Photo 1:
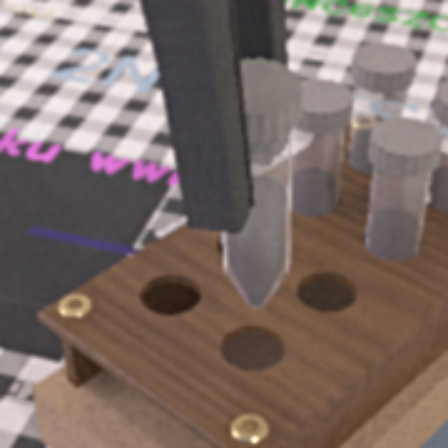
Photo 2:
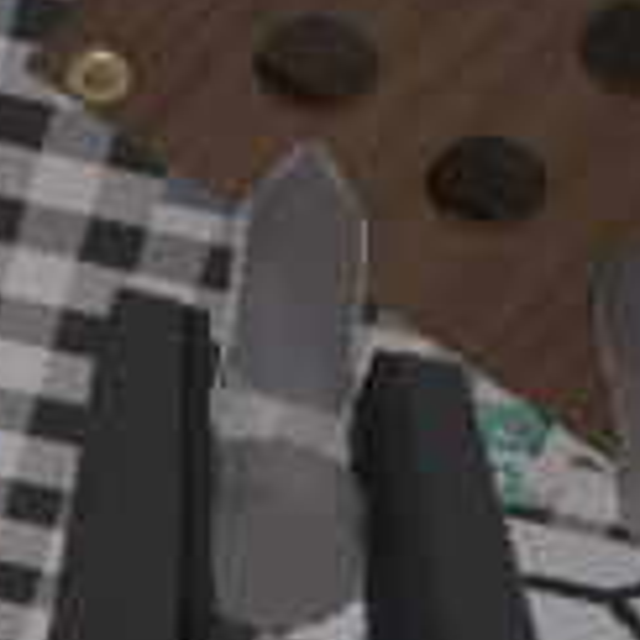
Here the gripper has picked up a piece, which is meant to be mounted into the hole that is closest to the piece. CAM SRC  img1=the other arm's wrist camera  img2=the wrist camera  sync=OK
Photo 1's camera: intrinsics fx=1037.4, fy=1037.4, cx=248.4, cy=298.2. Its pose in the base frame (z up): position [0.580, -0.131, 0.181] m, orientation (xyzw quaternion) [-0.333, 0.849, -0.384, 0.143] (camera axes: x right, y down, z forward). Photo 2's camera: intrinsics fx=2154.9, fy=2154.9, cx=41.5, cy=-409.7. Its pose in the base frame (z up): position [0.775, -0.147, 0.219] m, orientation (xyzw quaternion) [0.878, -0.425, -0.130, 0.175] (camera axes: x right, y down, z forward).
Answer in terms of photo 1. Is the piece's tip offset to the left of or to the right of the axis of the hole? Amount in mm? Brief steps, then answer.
Tip at (257, 304), hole at (252, 347)
Gap along the axis ≈ 12.4 mm
Pushed straight in, it lands at (255, 351)
Its miss has a component of 3.2 px right
Scale that way ≈ 5.13 px/mm
Offset = 3.2 / 5.13 = 0.6 mm
=> Right, 0.6 mm

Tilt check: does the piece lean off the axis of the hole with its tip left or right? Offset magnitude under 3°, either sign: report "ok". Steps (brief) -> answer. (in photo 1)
Tip at (257, 304)
30 mm back along its center line: (255, 181)
If it were straight, that would be at (260, 170)
The difference has a component of 4.3 px left
At about 6.01 px/mm, that's 4.3 / 6.01 = 0.7 mm
Its tail end leans asin(0.7 / 30) = 1° that way, so its tip points right
=> ok

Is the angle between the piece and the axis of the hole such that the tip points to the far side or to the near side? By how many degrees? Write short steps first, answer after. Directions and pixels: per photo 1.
Tip at (257, 304)
30 mm back along its center line: (255, 181)
If it were straight, that would be at (260, 170)
The difference has a component of 9.9 px to the near side
At about 3.46 px/mm, that's 9.9 / 3.46 = 2.9 mm
Its tail end leans asin(2.9 / 30) = 6° that way, so its tip points to the far side
=> Far side, 6°

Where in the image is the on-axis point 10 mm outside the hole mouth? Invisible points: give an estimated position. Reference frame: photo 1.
(253, 309)

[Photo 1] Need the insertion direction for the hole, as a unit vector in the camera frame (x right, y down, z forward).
[-0.01, 0.75, 0.66]

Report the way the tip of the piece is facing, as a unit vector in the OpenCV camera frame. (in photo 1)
[0.01, 0.68, 0.73]

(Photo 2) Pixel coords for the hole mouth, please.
(317, 67)

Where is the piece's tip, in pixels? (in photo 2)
(310, 152)

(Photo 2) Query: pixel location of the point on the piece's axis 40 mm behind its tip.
(278, 470)

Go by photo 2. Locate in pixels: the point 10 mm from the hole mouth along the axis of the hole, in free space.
(320, 131)

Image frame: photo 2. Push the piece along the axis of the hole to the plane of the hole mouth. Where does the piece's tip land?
(306, 72)
